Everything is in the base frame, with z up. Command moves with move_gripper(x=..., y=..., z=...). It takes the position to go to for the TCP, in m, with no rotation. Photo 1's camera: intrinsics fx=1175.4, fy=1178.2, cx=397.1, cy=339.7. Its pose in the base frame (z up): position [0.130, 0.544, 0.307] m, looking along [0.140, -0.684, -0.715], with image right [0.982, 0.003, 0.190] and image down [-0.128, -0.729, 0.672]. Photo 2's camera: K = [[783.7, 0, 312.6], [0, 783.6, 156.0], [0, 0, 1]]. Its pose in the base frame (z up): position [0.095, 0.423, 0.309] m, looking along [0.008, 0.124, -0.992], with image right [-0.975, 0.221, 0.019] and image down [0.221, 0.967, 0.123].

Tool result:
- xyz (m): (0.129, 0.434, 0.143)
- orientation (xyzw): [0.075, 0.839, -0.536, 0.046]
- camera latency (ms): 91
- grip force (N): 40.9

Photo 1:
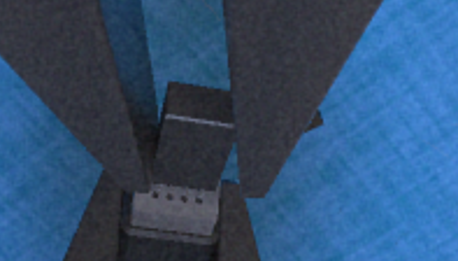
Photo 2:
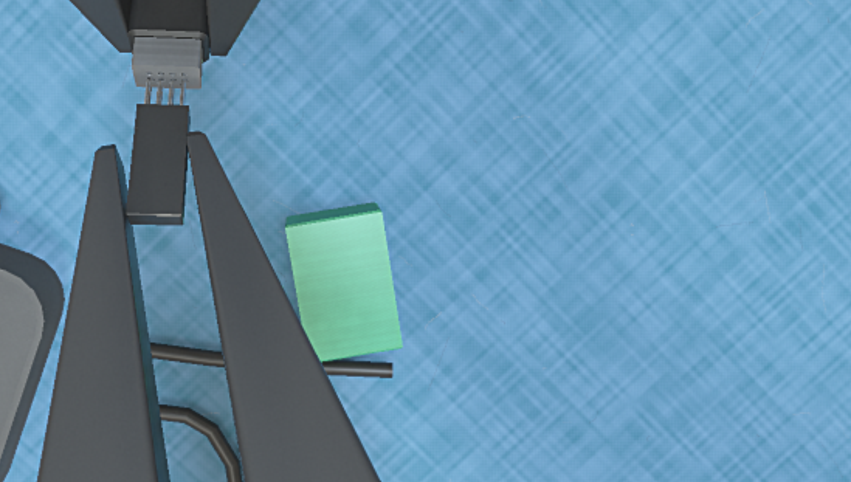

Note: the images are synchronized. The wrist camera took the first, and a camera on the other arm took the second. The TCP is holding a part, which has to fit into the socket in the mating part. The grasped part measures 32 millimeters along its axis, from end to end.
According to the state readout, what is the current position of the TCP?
(0.129, 0.434, 0.143)
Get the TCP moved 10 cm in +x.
move_gripper(x=0.229, y=0.434, z=0.143)
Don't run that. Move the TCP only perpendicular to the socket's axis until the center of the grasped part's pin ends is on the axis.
move_gripper(x=0.129, y=0.434, z=0.143)
